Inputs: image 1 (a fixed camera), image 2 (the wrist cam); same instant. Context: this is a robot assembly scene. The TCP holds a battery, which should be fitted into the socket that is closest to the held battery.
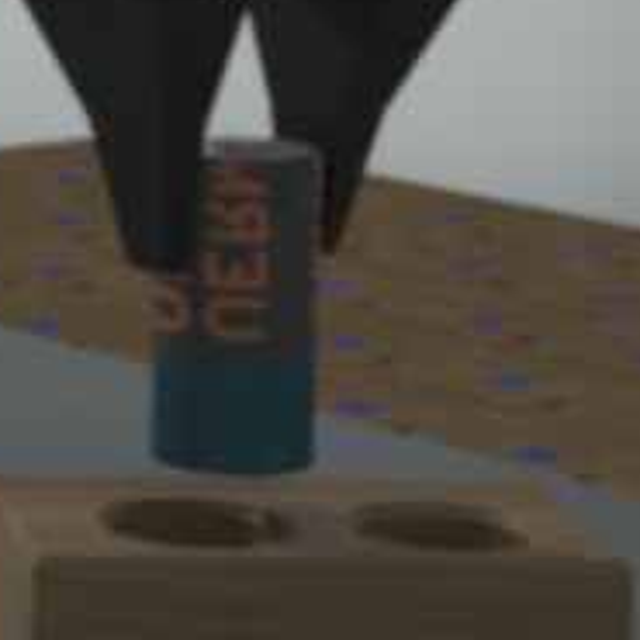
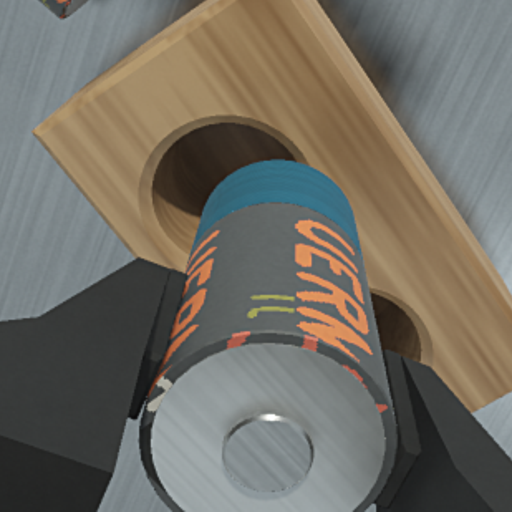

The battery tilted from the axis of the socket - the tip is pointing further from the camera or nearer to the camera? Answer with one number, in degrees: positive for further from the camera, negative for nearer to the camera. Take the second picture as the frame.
1
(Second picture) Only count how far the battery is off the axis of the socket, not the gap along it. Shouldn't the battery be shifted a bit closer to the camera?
Yes
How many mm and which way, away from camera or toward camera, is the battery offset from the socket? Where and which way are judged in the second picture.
0.7 mm away from the camera.
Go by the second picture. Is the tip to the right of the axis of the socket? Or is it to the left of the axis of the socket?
right
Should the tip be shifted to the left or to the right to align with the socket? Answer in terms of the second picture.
left
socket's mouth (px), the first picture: (196, 522)
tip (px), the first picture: (231, 459)
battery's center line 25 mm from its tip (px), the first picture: (235, 303)
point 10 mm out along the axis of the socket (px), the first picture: (198, 460)
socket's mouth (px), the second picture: (228, 201)
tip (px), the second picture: (278, 232)
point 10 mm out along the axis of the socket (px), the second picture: (222, 225)
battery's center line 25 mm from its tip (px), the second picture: (274, 313)
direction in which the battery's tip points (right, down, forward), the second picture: [-0.01, -0.27, 0.96]
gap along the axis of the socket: 8.6 mm
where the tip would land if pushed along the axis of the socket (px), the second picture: (279, 211)
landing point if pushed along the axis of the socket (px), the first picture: (230, 513)
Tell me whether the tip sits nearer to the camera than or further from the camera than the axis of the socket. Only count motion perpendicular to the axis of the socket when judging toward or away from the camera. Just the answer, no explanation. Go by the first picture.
further
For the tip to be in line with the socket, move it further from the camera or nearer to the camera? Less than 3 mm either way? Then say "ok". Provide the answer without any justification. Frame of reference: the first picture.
nearer
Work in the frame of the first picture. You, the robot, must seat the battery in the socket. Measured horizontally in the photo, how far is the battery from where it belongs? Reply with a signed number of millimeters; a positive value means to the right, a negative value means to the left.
+5.3 mm
